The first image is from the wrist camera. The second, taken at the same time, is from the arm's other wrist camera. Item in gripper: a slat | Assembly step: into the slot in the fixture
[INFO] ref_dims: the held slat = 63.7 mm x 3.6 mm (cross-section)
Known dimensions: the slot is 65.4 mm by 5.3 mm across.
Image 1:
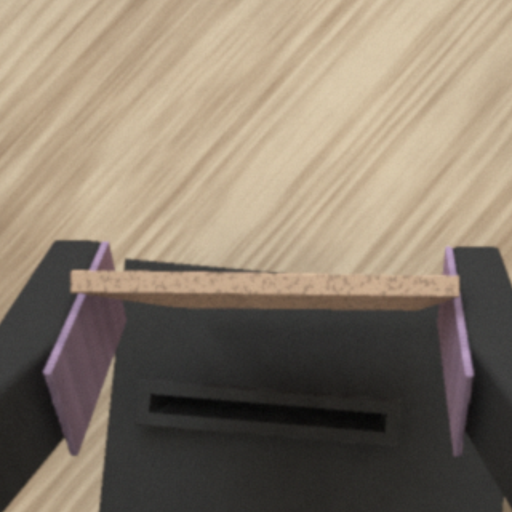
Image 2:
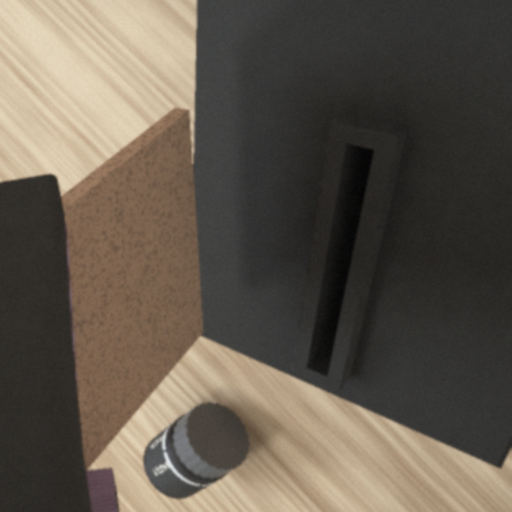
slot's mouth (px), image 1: [268, 413]
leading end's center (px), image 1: [298, 302]
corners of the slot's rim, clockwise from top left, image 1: [150, 393], [387, 413], [385, 432], [148, 412]
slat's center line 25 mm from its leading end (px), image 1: [292, 298]
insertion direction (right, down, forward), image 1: [-0.05, 0.03, 1.00]
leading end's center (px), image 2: [190, 231]
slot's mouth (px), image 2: [335, 274]
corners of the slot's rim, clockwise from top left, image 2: [346, 143], [374, 149], [327, 377], [306, 368]
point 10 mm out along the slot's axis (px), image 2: [317, 299]
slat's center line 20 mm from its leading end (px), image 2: [144, 277]
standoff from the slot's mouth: 9 mm
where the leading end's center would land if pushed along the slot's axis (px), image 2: [210, 211]
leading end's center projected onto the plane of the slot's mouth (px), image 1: [301, 303]

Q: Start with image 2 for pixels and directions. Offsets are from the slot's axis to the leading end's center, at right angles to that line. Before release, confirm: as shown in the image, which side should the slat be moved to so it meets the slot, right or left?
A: Right

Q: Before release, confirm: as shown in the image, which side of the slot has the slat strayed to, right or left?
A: Left

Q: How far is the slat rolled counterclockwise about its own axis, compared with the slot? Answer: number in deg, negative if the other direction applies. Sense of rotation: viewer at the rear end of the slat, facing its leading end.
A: 5
